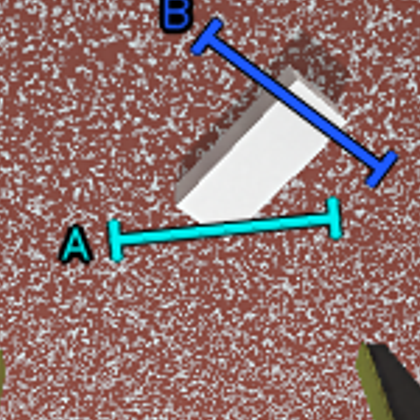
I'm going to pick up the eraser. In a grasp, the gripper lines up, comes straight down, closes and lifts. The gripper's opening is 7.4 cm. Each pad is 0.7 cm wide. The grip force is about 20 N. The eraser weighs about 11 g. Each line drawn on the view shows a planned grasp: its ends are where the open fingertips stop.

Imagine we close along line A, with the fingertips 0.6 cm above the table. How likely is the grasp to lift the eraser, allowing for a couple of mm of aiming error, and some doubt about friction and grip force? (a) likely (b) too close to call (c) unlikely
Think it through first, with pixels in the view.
Open fingertips: (115, 240) and (334, 218)
Way in: clear.
The fingers overlap it by 0.6 cm from their tips.
They meet a corner or a slope.
That's too steep for friction to hold.
Answer: c
